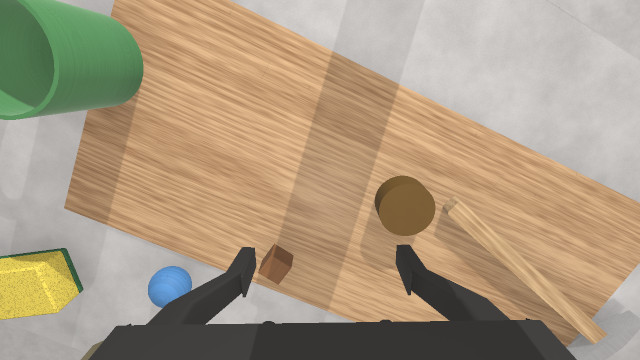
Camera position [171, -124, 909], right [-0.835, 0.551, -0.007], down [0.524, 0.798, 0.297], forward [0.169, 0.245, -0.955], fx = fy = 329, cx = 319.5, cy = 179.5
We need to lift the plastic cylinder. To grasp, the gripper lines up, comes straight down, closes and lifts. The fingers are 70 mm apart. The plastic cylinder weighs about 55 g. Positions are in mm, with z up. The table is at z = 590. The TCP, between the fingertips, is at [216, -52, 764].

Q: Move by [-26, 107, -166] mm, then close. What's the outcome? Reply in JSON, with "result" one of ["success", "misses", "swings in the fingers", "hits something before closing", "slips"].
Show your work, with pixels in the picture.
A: Open fingertips: [367, 237] and [434, 236]
Their height above the table: 8 mm
Way in: clear.
Between the pads: nothing. They close 6 mm to the side of it.
Answer: {"result": "misses"}

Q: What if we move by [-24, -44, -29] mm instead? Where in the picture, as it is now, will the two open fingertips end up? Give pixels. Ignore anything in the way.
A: [252, 146] and [382, 144]

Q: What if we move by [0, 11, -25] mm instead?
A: [275, 247] and [395, 245]

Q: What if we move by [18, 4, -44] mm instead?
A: [250, 238] and [359, 236]

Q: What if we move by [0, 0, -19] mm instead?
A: [263, 238] and [389, 236]
